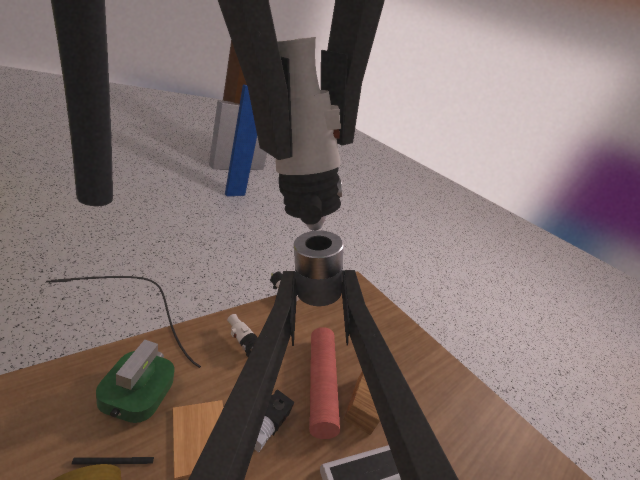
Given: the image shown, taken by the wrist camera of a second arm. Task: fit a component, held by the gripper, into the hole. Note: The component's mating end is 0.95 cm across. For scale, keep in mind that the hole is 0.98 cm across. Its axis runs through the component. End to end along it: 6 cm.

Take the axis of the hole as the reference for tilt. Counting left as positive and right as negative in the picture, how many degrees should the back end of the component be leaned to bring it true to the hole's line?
-5°

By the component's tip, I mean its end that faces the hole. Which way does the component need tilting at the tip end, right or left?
Left

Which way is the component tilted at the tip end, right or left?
Right

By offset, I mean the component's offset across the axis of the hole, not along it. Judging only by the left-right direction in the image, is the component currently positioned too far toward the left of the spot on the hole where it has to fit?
Yes

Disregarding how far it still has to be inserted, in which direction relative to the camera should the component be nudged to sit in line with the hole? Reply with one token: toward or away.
toward

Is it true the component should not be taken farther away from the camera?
Yes
